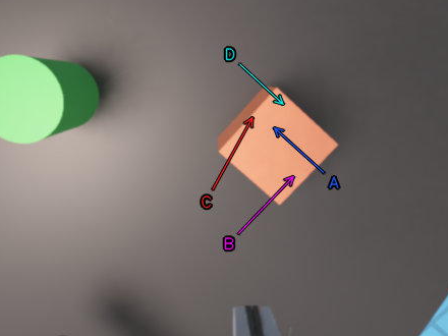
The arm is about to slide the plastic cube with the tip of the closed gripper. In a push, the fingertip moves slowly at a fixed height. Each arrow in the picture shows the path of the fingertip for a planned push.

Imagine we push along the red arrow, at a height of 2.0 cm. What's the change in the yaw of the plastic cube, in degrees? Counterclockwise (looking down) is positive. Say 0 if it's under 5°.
-46
